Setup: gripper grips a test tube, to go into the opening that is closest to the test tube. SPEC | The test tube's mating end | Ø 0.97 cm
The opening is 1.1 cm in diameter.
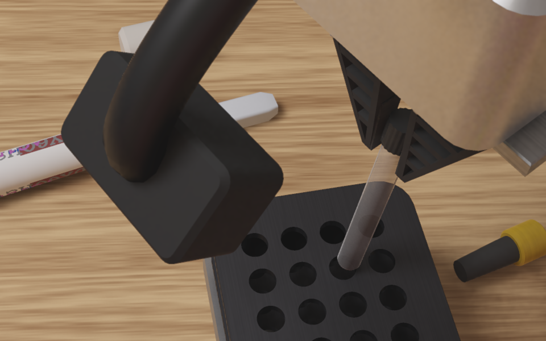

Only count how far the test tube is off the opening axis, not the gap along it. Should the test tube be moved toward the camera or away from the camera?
toward the camera
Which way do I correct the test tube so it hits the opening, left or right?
left
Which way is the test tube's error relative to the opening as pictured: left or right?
Right
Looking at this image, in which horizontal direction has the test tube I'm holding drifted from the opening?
To the right.
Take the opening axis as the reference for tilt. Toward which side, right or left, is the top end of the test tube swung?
right
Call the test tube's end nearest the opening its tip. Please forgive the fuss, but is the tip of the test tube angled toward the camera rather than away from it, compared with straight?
Yes
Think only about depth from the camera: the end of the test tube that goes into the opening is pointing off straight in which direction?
Toward the camera
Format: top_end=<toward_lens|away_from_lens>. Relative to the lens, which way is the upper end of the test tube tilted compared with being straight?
top_end=away_from_lens
